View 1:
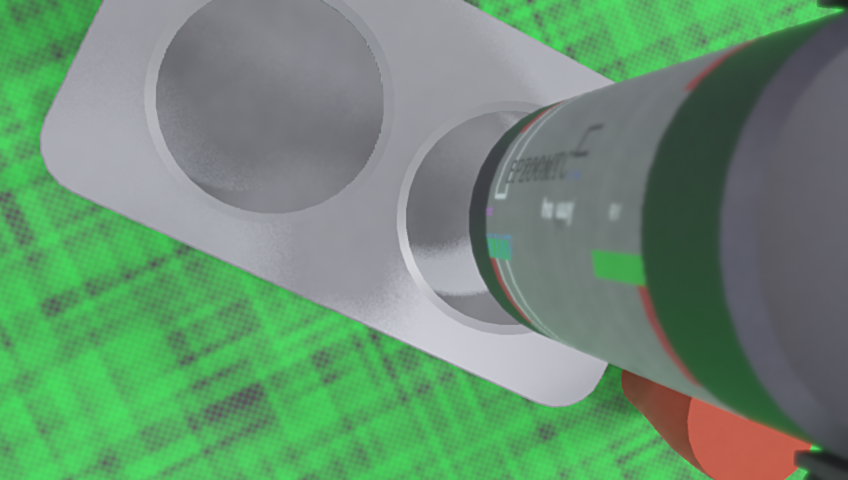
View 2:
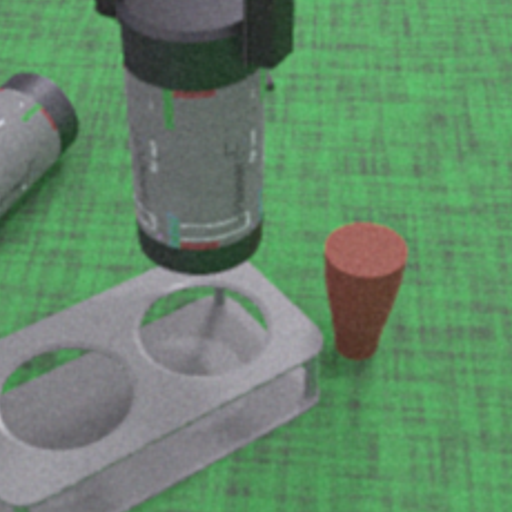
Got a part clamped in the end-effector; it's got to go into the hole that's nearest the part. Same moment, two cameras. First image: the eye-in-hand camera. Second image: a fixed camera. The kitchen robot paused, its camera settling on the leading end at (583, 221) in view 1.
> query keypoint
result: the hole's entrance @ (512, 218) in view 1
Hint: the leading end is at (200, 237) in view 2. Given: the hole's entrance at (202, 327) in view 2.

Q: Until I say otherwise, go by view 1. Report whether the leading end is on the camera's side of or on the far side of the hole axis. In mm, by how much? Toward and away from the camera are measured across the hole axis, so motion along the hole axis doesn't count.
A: 0 mm
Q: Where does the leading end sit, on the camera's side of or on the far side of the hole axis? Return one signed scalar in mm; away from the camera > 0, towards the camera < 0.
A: 0
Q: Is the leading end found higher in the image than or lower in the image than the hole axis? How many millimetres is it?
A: 0 mm
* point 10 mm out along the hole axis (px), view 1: (526, 219)
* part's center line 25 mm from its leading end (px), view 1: (645, 223)
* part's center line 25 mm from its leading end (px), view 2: (198, 177)
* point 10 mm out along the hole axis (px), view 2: (202, 306)
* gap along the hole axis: 41 mm
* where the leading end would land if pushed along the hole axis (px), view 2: (203, 326)
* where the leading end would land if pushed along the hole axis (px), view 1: (513, 218)
